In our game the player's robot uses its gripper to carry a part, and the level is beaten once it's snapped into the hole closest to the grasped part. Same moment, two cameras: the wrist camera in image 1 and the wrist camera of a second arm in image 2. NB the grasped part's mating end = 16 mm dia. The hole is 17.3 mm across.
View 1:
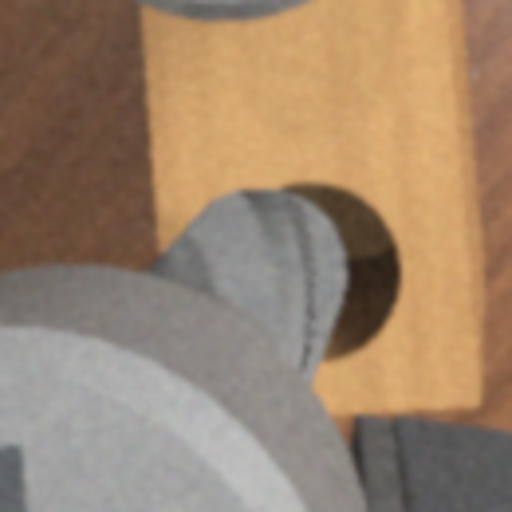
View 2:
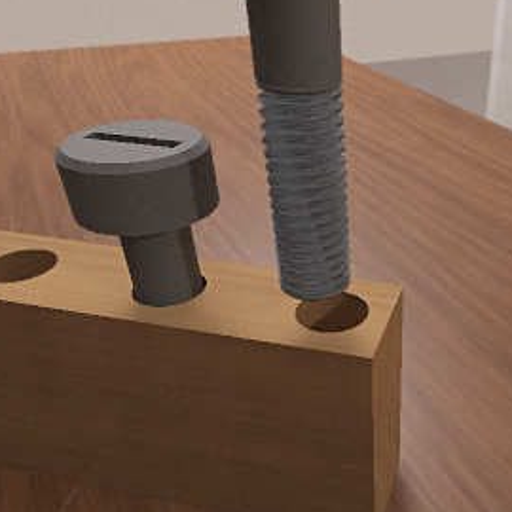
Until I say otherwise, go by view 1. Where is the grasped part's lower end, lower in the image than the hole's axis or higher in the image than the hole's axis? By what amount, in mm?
higher, 1.9 mm

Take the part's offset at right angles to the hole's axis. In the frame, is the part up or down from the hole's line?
It's up from the line in the frame.
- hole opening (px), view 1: (312, 272)
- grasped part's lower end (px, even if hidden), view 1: (262, 271)
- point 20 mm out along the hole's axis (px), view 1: (288, 320)
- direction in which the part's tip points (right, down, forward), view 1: [0.08, 0.05, 1.00]
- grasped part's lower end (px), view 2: (315, 283)
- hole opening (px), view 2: (332, 311)
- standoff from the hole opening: 9.4 mm
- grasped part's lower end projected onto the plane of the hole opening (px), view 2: (318, 317)
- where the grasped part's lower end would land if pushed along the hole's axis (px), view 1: (274, 251)

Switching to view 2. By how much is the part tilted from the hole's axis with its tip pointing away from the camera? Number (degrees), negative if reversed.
0

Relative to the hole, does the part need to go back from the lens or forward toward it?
Back from the lens, 2.4 mm.

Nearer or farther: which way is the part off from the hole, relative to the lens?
Nearer

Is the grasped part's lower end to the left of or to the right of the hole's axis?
left

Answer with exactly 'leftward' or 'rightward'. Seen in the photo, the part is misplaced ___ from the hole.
leftward
